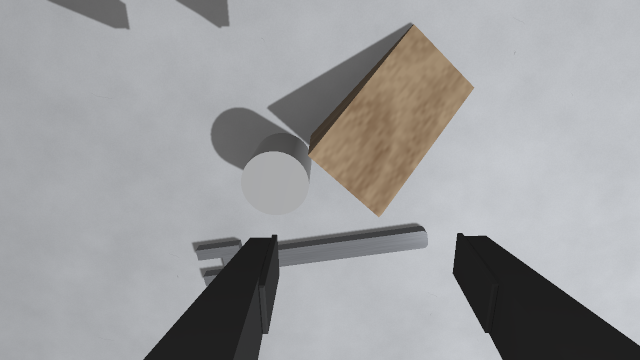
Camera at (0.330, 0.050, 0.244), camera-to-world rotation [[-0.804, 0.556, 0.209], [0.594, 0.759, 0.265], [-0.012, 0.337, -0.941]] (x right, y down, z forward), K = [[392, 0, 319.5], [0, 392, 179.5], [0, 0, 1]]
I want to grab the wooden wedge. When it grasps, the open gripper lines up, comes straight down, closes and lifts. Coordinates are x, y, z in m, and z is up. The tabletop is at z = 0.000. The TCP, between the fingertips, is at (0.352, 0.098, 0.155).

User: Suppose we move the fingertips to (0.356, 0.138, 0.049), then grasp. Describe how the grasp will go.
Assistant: The fingers miss it, and close on air.

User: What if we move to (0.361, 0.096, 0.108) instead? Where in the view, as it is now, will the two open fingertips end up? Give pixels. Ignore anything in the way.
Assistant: (271, 198) and (392, 197)

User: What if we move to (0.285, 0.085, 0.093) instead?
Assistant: (421, 43) and (546, 41)
